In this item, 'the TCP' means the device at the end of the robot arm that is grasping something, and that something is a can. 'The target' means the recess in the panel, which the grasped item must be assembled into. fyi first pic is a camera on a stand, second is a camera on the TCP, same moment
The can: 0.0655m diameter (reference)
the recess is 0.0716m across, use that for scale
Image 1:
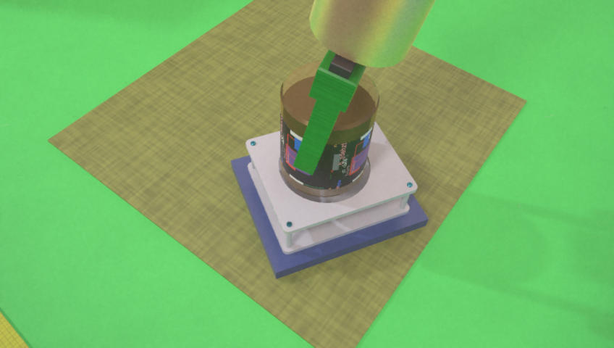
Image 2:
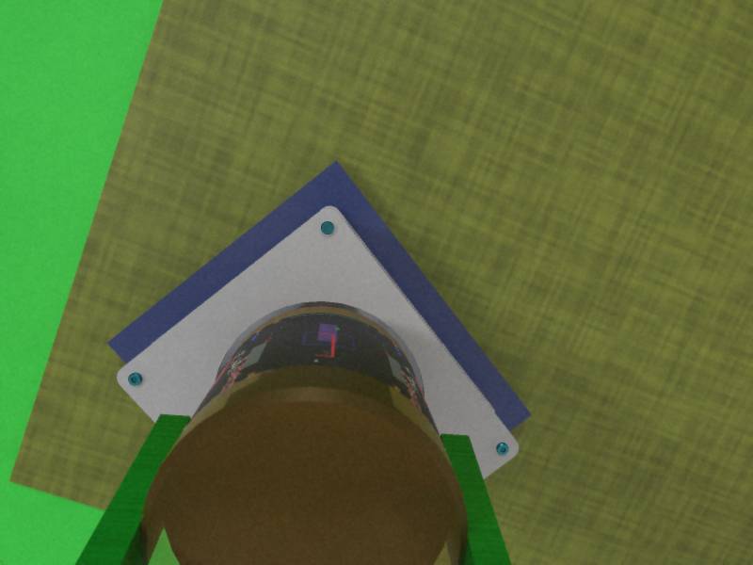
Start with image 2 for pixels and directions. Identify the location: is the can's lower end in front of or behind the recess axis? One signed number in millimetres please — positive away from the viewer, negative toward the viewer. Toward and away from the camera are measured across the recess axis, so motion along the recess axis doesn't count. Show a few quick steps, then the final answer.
Image 2: leading end at (320, 399), recess at (320, 404)
Image 1: leading end at (322, 163), recess at (324, 164)
Let g be the gap along the axis, d the offset away from image 2's camera, and s the offset to the right in image 2
s ≈ 0.0 mm
In image 2 it looks -1.7 mm out along the axis: 0.38 g + 0.92 d = -1.7
In image 1 it looks 0.5 mm out along the axis: 0.62 g - 0.21 d + 0.76 s = 0.5
Solving: g = 0.2 mm, d = -1.9 mm
So: -1.9

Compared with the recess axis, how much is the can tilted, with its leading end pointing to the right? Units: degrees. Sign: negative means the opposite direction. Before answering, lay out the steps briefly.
Leading end at (320, 399)
50 mm back along its center line: (313, 477)
If it were straight, that would be at (313, 477)
The difference has a component of 0.0 px to the left
At about 4.08 px/mm, that's 0.0 / 4.08 = 0.0 mm
Its tail end leans asin(0.0 / 50) = 0° that way
So: 0
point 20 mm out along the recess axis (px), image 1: (326, 148)
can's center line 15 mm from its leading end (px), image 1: (323, 151)
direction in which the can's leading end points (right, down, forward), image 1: [-0.05, 0.60, 0.80]
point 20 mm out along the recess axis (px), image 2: (317, 430)
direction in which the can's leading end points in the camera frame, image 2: [-0.07, -0.17, 0.98]
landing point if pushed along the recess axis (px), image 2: (320, 399)
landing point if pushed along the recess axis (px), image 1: (322, 163)

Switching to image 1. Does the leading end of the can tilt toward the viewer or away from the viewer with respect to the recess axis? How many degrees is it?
0°

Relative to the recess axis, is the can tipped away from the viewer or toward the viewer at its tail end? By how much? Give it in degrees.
0°
